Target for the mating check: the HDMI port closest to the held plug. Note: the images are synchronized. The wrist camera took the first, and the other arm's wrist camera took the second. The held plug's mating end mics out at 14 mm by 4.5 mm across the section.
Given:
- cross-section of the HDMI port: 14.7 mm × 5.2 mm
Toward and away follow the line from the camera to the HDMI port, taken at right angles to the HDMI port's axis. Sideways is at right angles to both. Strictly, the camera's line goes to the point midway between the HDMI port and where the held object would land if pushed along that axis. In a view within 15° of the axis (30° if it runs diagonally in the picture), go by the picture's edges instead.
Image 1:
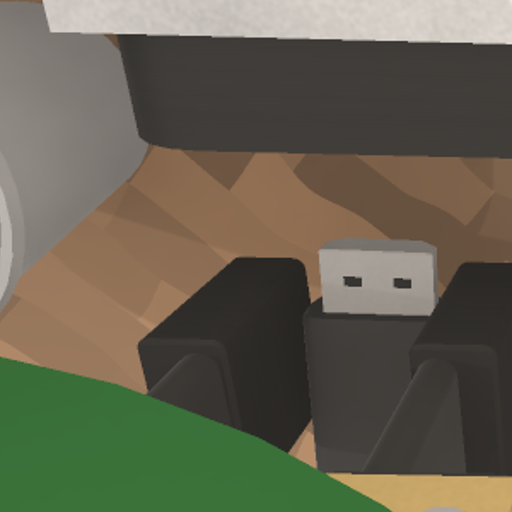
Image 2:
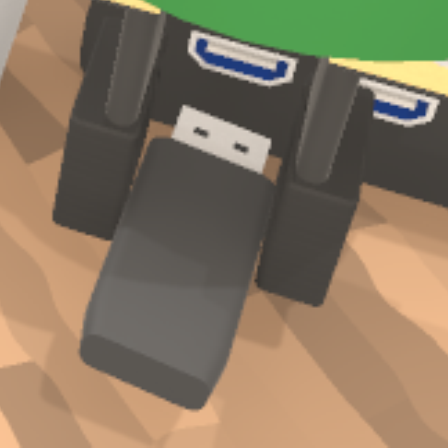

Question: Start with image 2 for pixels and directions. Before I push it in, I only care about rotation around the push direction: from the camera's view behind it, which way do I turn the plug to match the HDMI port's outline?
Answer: Counterclockwise
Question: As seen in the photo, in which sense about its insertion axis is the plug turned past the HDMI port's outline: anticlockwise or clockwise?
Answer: clockwise
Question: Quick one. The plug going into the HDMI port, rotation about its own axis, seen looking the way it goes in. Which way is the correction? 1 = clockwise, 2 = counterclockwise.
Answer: 2
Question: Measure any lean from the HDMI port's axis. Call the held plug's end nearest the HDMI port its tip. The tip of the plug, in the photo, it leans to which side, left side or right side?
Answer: right
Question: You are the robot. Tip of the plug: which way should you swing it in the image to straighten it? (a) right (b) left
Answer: b
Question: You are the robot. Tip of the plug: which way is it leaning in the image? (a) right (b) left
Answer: a
